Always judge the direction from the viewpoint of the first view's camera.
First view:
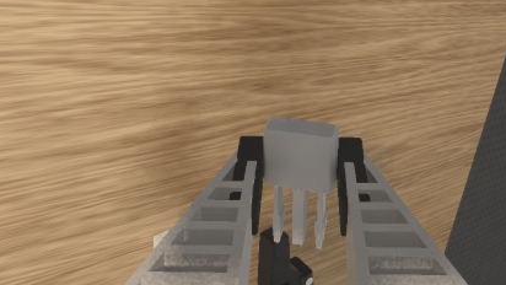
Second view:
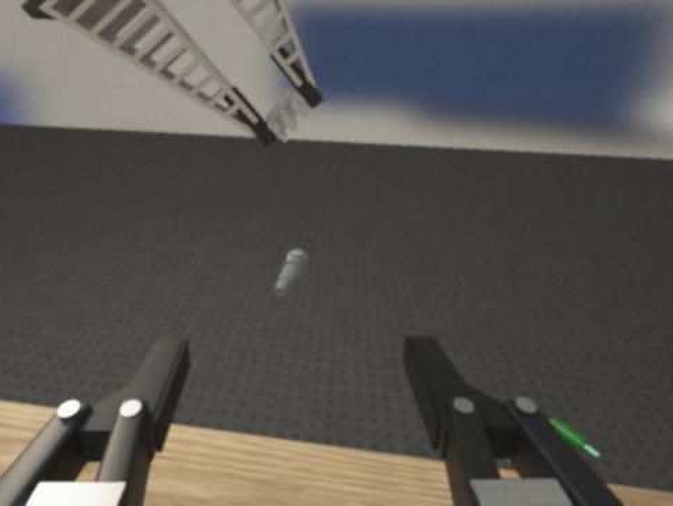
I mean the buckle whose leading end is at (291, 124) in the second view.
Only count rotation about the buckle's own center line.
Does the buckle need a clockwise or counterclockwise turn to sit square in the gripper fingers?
counterclockwise
